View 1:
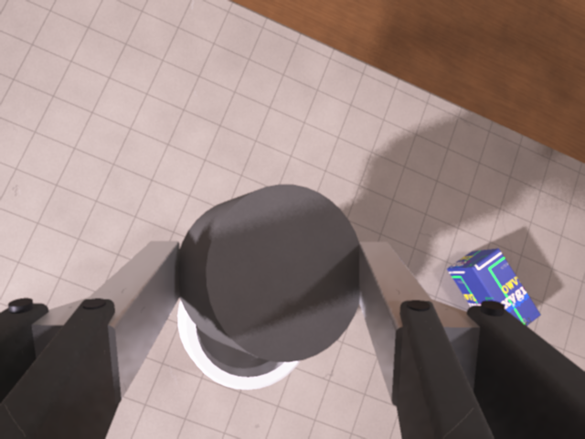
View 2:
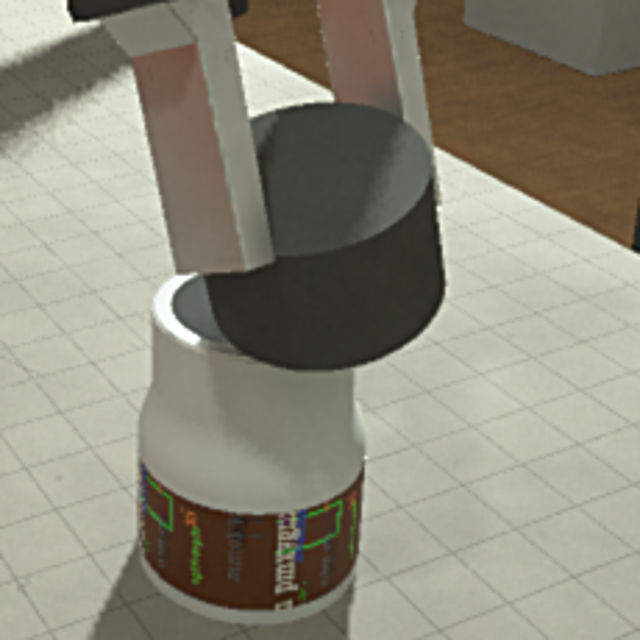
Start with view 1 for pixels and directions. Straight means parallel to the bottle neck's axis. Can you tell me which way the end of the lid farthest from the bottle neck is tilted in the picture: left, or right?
Right

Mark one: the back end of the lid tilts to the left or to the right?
right

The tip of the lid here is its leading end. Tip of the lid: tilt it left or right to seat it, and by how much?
Right by 17°

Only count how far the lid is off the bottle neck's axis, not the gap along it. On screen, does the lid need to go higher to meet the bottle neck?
No

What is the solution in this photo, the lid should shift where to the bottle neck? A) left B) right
B

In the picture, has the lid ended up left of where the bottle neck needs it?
Yes
